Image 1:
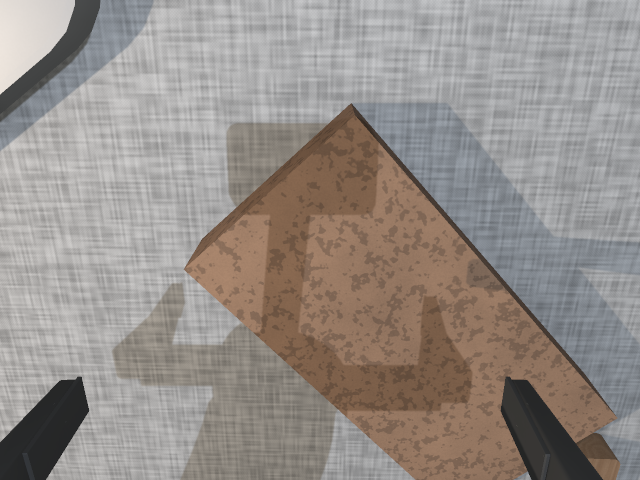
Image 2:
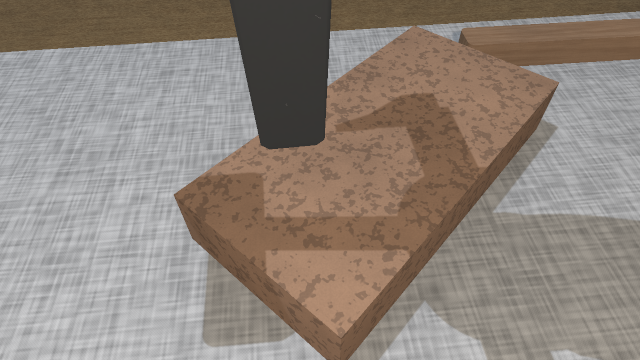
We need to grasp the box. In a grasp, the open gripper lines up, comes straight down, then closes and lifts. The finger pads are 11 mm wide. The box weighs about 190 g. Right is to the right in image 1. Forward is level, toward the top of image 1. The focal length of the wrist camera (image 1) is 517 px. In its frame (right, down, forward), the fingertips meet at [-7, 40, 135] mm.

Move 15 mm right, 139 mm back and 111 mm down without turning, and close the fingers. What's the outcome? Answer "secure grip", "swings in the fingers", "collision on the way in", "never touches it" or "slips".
collision on the way in

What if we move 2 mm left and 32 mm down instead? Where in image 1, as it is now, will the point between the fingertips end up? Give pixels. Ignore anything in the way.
[293, 327]

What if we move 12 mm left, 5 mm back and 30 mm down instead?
[261, 346]
